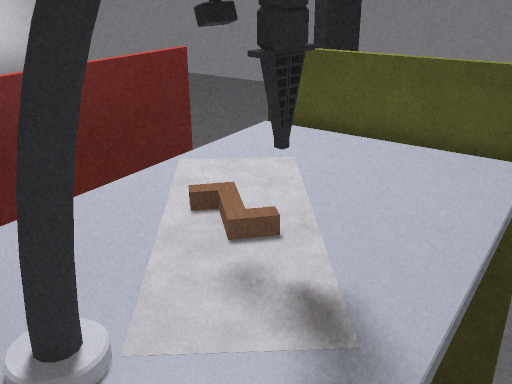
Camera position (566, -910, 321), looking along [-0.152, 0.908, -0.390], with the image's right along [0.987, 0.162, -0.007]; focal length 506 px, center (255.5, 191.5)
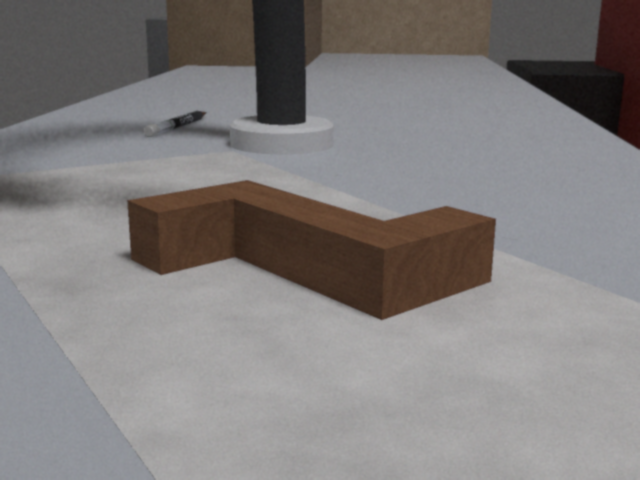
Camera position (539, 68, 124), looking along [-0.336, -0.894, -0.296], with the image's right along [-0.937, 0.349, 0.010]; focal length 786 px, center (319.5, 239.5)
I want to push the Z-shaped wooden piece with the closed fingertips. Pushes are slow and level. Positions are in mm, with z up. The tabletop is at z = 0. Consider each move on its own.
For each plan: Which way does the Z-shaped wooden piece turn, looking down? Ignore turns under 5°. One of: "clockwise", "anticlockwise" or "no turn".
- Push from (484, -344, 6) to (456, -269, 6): anticlockwise
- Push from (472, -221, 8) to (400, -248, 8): anticlockwise
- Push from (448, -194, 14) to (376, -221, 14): anticlockwise
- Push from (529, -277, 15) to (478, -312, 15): clockwise
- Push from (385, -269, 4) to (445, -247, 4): clockwise
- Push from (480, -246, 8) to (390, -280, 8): clockwise
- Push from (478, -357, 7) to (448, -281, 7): anticlockwise
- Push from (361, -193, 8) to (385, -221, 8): no turn
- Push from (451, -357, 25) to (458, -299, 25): anticlockwise
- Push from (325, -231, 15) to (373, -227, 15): clockwise
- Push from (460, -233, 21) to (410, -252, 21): anticlockwise
